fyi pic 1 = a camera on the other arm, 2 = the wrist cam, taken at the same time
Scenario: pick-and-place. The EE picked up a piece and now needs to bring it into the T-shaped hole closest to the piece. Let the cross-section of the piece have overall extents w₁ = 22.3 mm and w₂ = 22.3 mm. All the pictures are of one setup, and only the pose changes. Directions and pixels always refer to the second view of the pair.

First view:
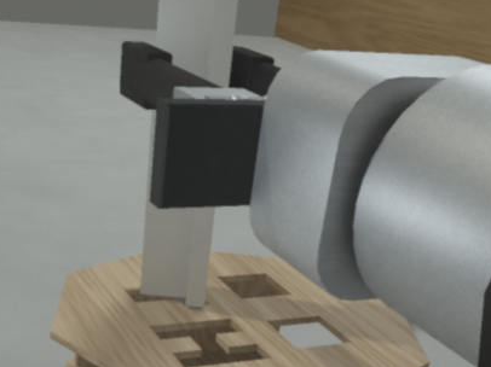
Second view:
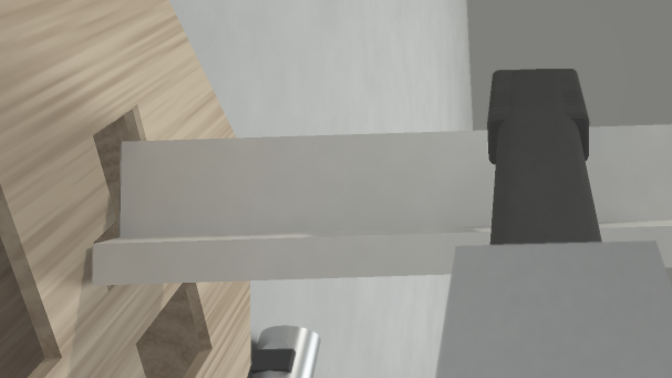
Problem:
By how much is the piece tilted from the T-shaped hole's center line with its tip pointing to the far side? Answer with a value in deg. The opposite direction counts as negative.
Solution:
1
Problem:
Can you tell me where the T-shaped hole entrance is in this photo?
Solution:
[134, 184]
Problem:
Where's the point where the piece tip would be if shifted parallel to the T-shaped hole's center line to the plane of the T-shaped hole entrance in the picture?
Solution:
[132, 205]

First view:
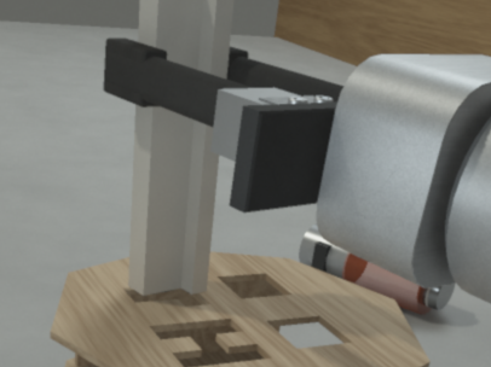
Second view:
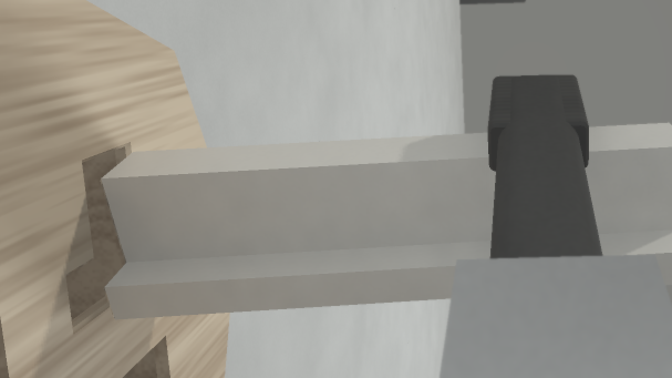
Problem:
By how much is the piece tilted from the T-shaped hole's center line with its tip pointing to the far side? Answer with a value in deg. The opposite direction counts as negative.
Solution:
-1
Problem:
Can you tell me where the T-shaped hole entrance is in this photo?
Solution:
[116, 224]
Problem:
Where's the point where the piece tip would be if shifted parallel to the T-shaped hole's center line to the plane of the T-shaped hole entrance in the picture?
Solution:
[124, 222]

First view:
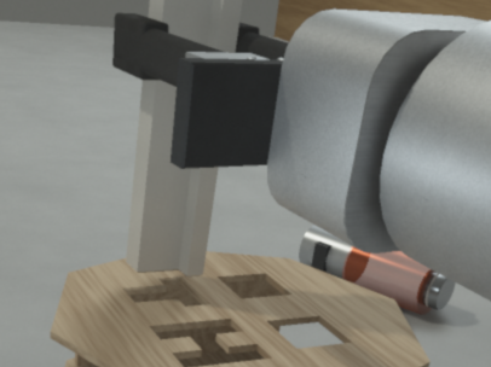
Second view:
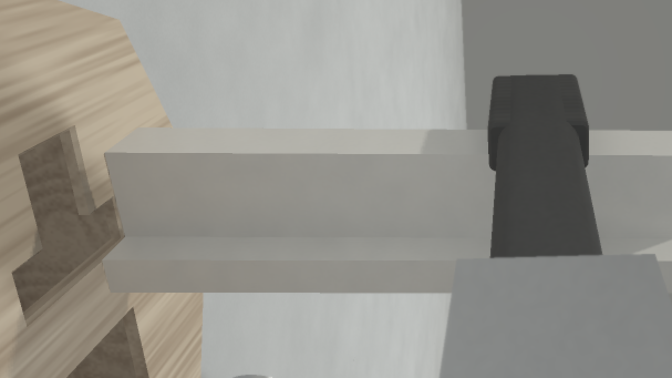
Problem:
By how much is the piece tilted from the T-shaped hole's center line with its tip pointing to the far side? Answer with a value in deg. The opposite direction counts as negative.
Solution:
-1
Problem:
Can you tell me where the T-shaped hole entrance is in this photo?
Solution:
[65, 210]
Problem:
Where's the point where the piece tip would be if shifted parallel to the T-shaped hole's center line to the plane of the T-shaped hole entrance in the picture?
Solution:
[89, 198]
